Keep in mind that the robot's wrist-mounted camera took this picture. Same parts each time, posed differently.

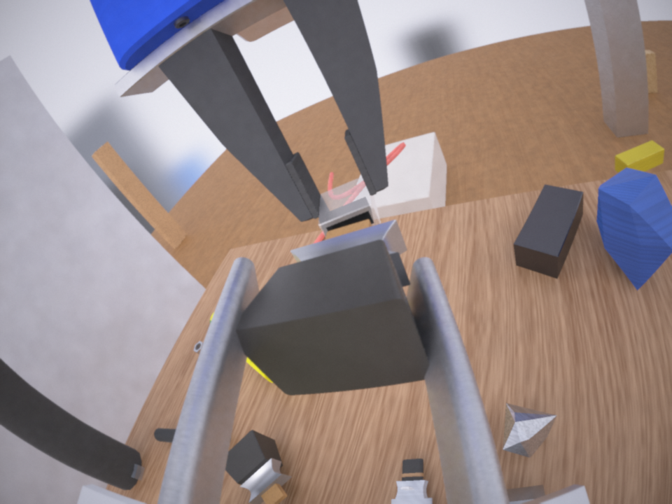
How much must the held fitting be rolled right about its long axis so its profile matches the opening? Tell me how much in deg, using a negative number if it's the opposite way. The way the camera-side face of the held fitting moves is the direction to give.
-1
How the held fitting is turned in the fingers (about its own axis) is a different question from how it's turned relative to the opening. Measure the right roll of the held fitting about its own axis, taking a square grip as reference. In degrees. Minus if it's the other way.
-24
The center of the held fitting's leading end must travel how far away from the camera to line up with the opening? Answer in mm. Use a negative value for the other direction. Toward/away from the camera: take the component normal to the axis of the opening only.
0
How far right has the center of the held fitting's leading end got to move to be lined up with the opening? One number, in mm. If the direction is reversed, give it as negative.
0
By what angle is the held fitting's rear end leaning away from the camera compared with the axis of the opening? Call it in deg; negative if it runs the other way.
2
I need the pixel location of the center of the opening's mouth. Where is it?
(349, 225)
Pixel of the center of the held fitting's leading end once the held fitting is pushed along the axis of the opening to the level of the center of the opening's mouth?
(350, 225)

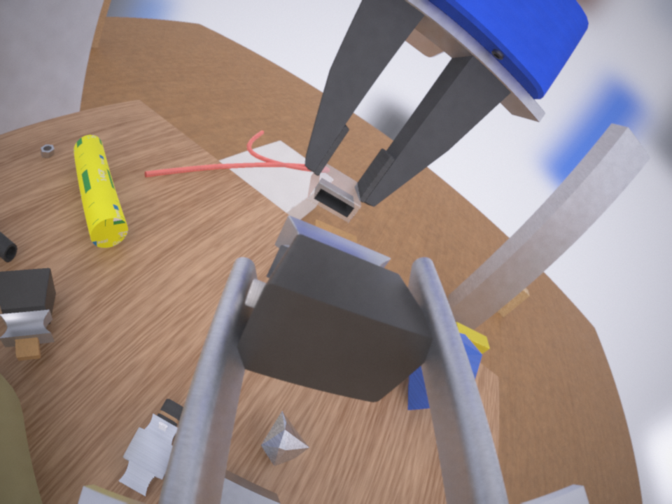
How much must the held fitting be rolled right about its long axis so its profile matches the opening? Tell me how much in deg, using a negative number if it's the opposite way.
7
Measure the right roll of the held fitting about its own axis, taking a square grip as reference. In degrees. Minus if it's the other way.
26
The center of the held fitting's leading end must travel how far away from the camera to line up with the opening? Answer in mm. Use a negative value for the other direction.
0
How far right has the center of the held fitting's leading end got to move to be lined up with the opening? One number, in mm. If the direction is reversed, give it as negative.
0
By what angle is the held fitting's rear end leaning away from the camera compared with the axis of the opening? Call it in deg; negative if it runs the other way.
0
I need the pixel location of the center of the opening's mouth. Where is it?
(334, 203)
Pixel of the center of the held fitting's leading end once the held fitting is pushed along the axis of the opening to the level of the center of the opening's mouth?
(333, 203)

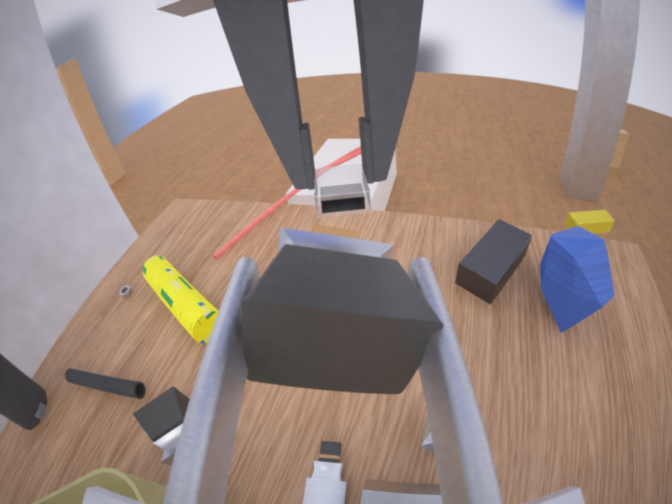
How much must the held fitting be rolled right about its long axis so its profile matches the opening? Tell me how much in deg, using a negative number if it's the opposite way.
-15
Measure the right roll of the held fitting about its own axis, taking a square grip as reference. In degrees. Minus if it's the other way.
10
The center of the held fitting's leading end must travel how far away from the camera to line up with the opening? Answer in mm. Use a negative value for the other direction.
-3
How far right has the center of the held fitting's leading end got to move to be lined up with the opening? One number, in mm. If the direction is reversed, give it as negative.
4
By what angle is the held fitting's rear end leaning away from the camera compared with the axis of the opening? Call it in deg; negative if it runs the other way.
-3
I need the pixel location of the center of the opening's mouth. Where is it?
(343, 205)
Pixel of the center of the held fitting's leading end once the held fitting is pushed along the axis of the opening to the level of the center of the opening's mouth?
(333, 214)

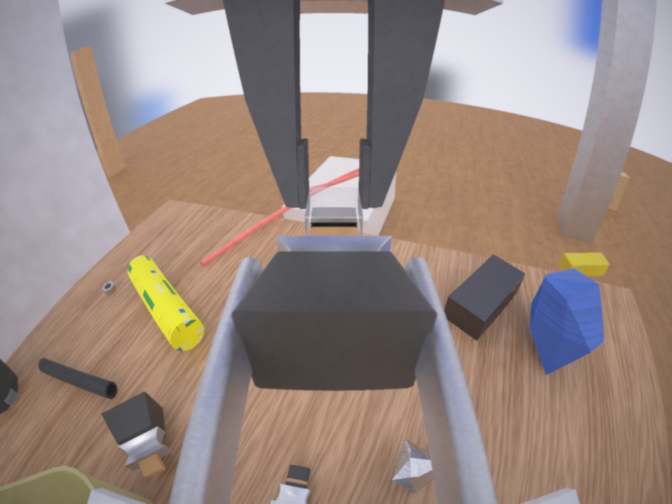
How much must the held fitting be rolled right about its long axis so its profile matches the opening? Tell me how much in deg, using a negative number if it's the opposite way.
0
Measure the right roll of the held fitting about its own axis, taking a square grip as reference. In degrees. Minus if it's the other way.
0
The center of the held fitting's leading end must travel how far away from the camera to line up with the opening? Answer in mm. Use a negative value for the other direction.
0
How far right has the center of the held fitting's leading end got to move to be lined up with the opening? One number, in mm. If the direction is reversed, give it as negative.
0
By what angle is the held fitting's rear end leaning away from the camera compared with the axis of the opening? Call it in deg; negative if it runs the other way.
0
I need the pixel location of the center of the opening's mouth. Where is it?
(333, 229)
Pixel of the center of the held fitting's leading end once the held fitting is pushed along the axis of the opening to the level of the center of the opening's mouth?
(333, 229)

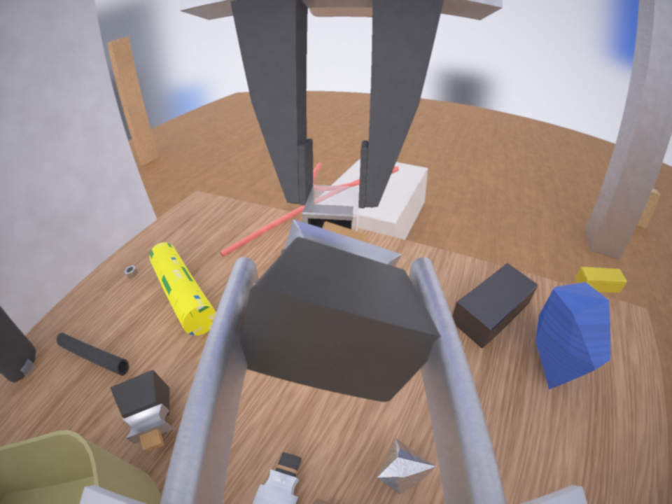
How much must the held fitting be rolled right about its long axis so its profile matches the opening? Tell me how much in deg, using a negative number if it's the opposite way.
-18
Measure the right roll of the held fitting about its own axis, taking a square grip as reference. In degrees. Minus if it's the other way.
18
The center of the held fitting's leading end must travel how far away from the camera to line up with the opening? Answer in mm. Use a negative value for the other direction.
3
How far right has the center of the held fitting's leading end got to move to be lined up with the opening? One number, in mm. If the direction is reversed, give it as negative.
-5
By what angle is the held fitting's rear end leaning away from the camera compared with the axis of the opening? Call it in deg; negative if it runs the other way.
-1
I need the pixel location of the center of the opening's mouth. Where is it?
(329, 225)
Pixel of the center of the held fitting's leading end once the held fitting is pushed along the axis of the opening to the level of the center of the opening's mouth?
(346, 222)

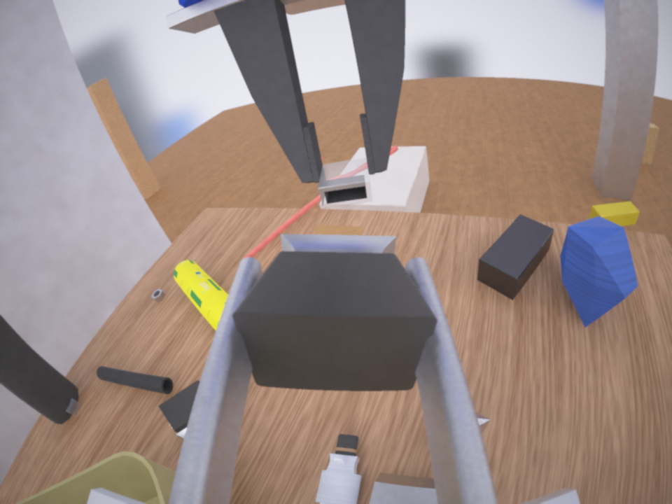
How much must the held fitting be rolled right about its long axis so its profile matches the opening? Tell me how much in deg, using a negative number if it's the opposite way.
-11
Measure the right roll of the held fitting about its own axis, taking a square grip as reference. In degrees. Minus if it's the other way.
0
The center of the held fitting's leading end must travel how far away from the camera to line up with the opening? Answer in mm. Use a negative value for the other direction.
-3
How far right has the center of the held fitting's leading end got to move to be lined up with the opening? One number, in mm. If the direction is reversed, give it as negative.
2
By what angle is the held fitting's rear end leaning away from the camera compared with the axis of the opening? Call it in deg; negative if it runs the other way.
0
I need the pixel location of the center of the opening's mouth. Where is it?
(345, 194)
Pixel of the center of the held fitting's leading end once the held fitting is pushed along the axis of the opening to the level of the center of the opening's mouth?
(340, 202)

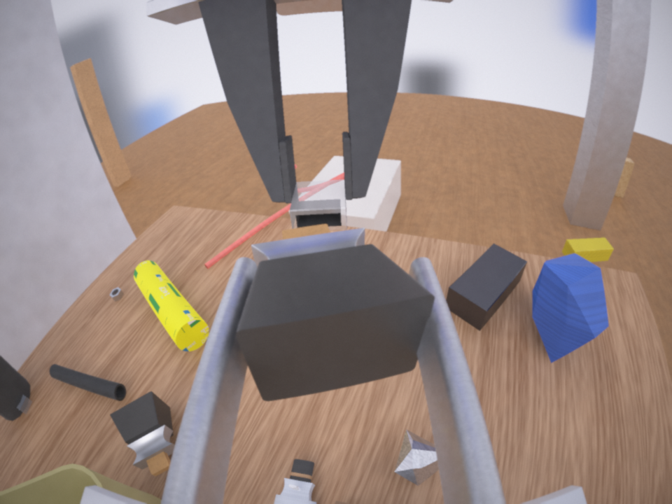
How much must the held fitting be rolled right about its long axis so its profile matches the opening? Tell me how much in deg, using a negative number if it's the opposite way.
-1
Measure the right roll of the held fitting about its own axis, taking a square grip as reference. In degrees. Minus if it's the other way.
-2
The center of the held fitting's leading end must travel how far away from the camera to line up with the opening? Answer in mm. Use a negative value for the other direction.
-1
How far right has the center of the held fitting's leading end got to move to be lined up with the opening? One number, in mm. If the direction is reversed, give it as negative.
4
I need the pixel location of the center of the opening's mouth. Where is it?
(318, 220)
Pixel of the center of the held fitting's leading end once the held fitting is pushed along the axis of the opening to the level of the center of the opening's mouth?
(306, 221)

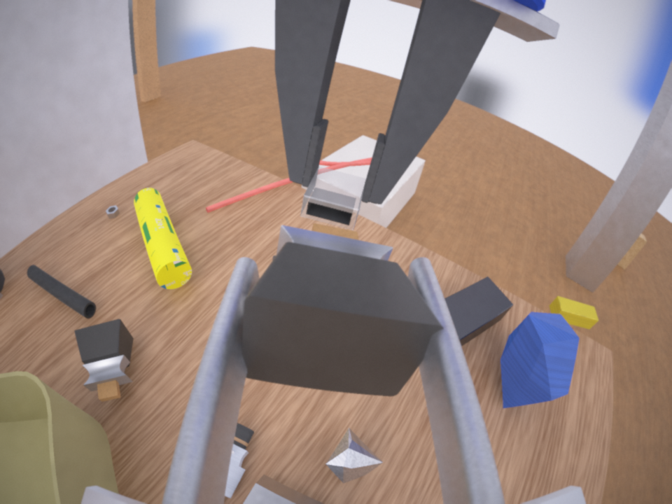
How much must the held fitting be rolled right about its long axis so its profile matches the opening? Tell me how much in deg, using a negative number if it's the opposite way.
-2
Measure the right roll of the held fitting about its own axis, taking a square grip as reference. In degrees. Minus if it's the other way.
13
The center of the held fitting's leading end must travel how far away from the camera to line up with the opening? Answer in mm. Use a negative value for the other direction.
-2
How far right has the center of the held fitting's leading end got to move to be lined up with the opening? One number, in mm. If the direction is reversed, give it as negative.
-4
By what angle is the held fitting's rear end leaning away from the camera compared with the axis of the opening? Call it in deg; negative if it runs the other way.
-6
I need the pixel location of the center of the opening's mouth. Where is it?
(328, 213)
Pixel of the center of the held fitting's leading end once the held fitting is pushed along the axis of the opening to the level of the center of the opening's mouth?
(337, 222)
